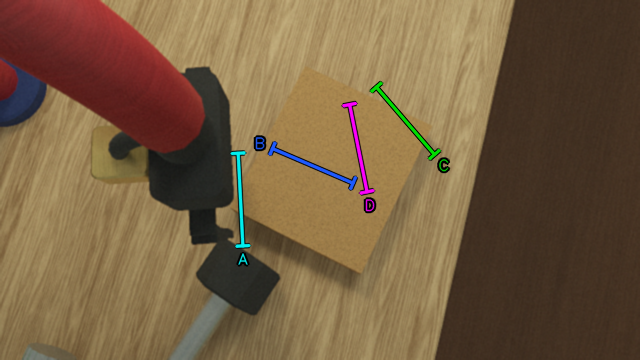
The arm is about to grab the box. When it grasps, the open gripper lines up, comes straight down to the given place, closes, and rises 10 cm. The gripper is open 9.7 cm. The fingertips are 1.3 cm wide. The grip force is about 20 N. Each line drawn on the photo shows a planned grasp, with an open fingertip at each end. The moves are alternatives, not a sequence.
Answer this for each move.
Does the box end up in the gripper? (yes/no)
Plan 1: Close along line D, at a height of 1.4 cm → no
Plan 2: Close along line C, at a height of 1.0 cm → no
